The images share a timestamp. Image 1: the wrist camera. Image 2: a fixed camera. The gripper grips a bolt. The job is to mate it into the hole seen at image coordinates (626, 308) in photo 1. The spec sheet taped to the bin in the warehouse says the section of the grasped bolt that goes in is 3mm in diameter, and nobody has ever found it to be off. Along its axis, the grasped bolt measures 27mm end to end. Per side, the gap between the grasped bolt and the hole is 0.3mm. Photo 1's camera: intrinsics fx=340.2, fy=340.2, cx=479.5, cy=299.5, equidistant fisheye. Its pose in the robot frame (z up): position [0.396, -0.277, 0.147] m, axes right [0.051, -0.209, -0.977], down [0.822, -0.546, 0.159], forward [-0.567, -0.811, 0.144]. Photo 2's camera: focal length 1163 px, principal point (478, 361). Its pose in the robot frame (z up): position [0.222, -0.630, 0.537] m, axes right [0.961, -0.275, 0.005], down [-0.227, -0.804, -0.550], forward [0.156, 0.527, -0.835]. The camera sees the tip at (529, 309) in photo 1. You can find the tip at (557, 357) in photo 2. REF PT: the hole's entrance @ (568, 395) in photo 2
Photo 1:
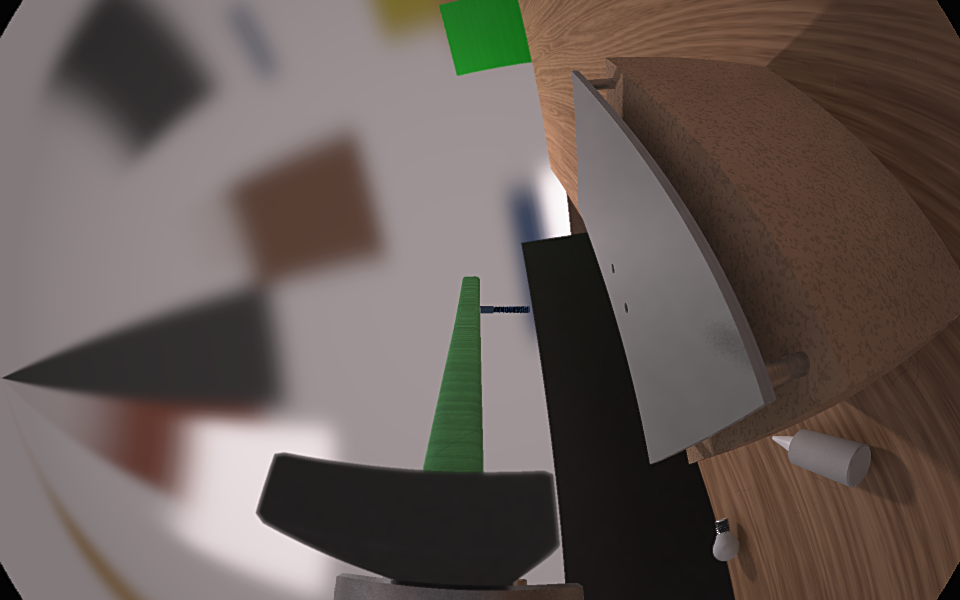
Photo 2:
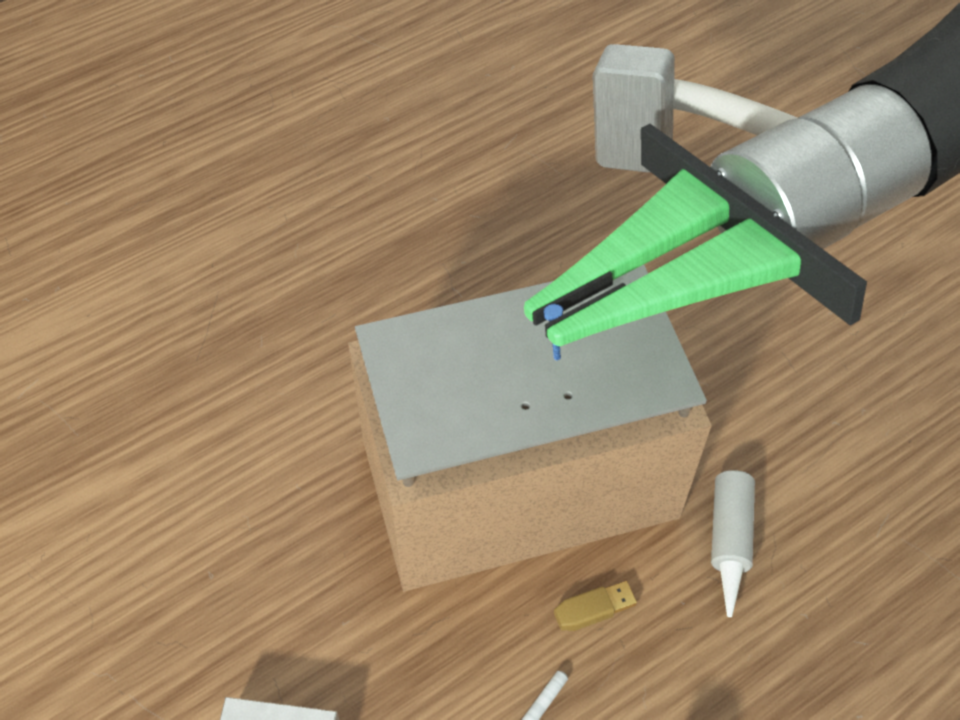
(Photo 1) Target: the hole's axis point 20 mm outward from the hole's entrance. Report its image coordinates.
(575, 316)
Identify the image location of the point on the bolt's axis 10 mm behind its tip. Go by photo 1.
(504, 309)
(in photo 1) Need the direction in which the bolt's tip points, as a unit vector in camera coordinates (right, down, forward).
[1.00, 0.00, -0.02]
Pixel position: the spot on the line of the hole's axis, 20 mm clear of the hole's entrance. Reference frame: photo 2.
(571, 370)
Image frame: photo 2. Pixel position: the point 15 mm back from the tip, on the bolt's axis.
(555, 331)
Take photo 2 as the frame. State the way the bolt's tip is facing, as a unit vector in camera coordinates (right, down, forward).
[0.11, 0.68, 0.72]
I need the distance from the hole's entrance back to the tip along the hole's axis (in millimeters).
36.8
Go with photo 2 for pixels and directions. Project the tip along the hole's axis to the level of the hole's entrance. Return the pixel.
(552, 405)
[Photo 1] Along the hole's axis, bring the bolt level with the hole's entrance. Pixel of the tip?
(619, 294)
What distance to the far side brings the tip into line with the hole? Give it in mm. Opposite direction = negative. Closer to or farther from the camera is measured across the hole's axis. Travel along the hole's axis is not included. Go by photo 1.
-6.6
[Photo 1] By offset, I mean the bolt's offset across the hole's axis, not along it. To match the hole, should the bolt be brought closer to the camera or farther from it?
Closer
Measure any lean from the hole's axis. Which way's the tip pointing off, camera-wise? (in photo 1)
Away from the camera.
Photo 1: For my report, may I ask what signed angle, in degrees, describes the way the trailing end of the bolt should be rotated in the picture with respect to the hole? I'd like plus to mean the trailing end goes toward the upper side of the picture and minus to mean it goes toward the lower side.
-8.7°
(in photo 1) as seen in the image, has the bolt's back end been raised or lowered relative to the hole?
it's been raised.
